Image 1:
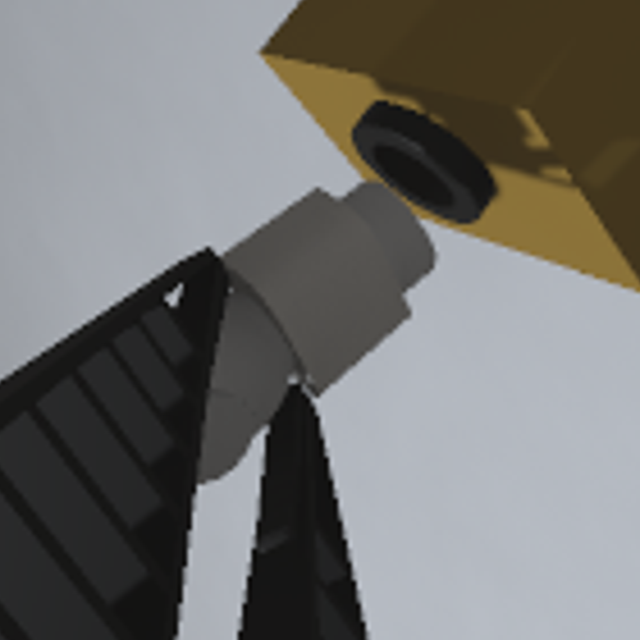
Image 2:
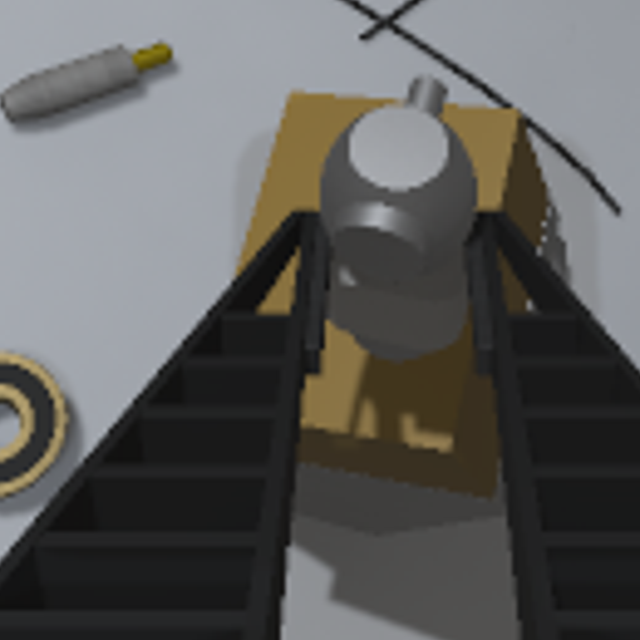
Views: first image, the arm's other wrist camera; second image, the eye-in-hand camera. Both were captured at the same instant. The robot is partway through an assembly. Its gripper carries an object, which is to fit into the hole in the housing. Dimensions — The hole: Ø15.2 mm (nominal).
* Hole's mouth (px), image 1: (413, 176)
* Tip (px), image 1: (399, 223)
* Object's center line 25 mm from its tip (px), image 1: (249, 342)
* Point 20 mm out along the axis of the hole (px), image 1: (335, 284)
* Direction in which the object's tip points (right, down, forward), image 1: [0.76, -0.56, 0.33]
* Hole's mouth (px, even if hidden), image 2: (376, 244)
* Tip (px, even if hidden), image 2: (397, 313)
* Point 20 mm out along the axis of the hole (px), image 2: (339, 190)
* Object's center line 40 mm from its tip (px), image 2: (398, 163)
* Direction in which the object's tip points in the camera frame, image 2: [0.00, 0.58, 0.82]
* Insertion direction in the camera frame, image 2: [0.26, 0.48, 0.84]
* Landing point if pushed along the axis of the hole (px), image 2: (418, 341)
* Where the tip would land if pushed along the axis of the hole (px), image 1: (450, 153)
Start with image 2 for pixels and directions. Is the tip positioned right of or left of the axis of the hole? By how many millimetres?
Right, 6.5 mm
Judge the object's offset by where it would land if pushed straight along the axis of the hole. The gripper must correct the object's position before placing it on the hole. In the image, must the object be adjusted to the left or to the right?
To the left
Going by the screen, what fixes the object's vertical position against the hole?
Bring it higher
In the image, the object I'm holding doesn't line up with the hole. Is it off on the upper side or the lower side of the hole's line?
lower
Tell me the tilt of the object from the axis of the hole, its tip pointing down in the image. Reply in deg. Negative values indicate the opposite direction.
5
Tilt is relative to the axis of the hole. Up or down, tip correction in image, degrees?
Up 5°
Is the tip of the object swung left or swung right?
It's swung left.
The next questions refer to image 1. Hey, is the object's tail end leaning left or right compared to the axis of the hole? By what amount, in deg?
Left, 15°
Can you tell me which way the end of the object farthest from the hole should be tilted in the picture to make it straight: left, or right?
Right
